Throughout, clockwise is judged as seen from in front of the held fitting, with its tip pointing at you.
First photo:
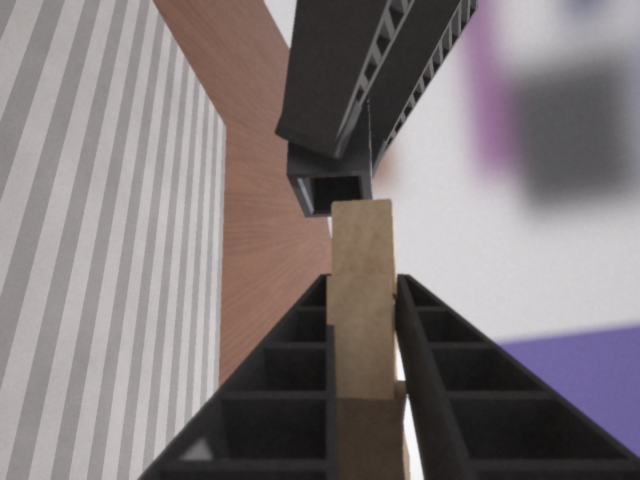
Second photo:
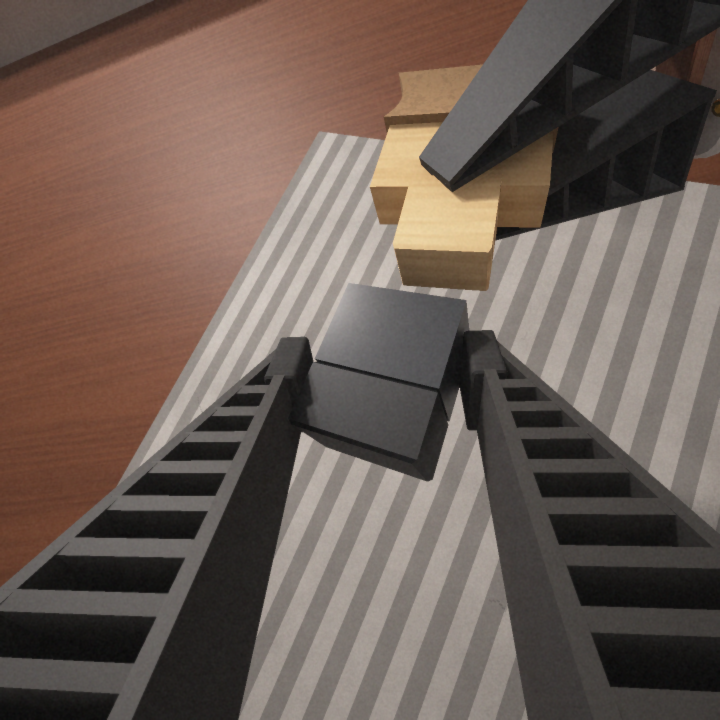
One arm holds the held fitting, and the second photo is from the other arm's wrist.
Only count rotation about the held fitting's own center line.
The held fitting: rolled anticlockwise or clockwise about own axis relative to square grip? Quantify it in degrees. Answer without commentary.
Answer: clockwise, 10 degrees

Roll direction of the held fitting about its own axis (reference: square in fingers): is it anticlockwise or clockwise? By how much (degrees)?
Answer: clockwise, 10 degrees

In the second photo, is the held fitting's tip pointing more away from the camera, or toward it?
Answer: toward
